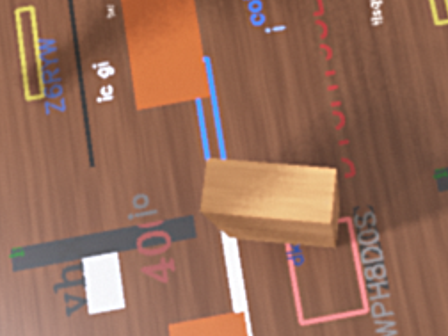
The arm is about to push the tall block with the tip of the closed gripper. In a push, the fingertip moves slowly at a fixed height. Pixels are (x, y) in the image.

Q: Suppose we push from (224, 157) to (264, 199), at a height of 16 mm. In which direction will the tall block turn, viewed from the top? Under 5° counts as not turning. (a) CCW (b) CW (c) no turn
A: a
